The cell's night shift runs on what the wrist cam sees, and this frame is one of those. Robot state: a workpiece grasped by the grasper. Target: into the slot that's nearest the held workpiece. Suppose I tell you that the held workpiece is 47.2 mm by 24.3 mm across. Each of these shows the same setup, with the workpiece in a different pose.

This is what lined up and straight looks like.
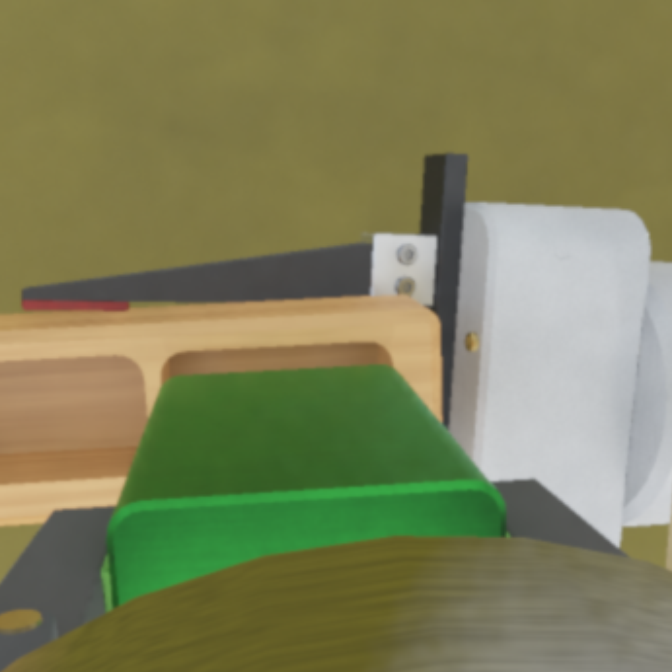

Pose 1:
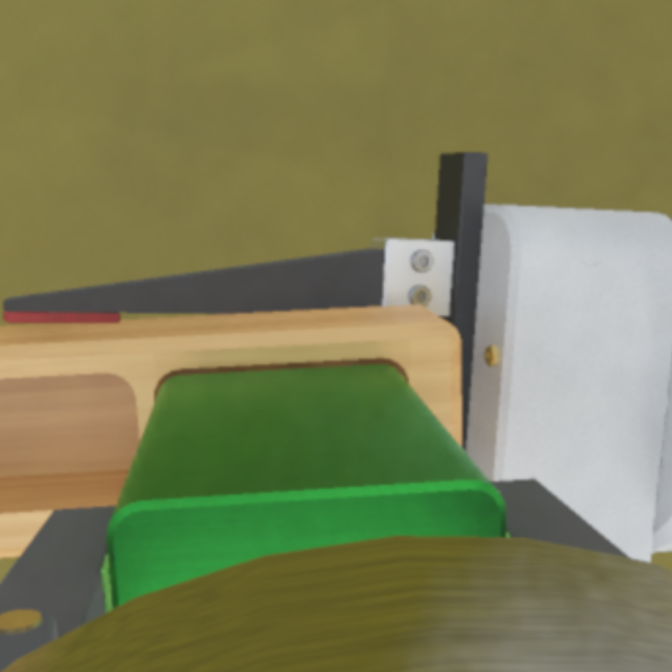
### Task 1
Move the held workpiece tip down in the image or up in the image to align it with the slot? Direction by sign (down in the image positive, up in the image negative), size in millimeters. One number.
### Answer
0.1
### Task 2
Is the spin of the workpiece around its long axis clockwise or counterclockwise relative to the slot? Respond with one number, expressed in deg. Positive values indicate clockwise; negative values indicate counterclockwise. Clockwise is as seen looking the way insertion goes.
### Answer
0
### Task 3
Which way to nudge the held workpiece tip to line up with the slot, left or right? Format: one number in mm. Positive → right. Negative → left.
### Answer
0.2
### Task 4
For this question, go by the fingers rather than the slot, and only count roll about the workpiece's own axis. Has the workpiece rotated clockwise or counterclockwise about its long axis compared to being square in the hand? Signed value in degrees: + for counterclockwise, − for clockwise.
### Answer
0
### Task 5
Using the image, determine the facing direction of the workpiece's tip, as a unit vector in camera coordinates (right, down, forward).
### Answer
[-0.09, -0.23, 0.97]

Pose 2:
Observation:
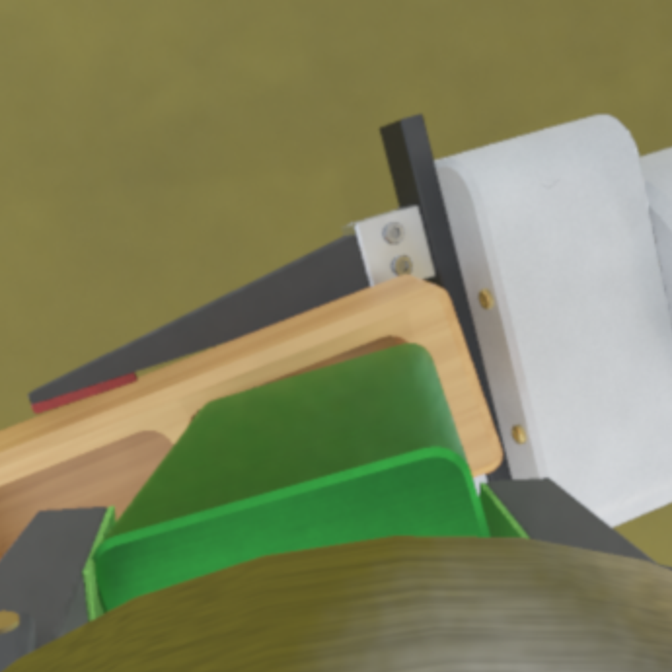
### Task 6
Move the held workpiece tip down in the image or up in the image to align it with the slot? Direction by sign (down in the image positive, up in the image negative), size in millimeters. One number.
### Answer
2.7
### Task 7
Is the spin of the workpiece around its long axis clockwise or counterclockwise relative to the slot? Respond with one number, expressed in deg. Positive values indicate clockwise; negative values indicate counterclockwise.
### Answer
3
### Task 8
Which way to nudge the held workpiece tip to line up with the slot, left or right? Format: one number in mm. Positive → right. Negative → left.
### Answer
-0.8
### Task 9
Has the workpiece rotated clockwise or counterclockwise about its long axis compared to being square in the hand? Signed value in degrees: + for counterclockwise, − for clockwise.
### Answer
15
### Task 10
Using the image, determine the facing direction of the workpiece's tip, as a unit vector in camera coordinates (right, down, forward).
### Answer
[0.04, -0.23, 0.97]

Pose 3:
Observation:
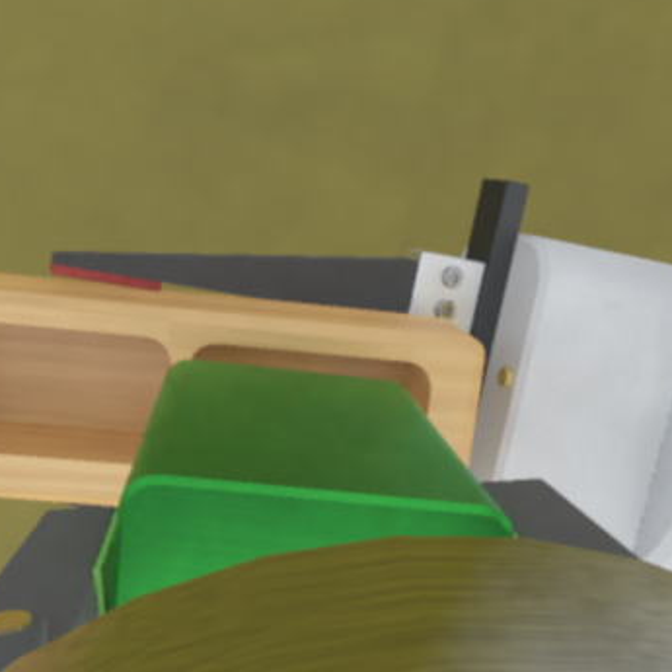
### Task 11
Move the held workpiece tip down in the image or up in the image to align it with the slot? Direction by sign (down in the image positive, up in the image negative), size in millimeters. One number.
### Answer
-0.4
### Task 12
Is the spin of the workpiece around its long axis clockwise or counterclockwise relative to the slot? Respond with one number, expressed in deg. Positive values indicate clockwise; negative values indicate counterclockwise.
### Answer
1
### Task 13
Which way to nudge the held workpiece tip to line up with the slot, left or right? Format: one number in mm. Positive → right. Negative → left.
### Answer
5.1
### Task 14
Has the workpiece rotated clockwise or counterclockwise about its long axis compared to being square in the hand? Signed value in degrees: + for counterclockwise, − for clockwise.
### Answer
-9
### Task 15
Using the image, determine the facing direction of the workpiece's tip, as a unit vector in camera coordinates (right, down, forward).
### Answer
[-0.09, -0.23, 0.97]

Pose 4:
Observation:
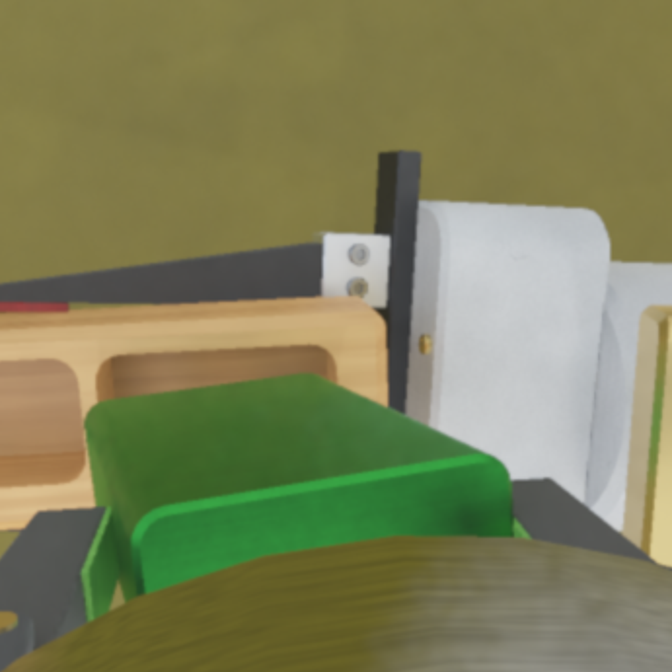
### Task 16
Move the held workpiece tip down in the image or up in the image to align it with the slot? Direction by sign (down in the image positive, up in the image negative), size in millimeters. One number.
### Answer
-3.2
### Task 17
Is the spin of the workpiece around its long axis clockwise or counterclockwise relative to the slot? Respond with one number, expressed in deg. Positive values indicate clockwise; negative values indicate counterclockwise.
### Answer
-3
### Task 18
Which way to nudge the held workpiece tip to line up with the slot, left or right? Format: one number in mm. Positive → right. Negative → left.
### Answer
0.8
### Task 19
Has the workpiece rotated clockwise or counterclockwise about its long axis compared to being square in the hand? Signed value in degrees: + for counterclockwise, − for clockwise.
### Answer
3
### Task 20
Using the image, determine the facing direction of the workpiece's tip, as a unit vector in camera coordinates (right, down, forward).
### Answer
[-0.29, -0.17, 0.94]
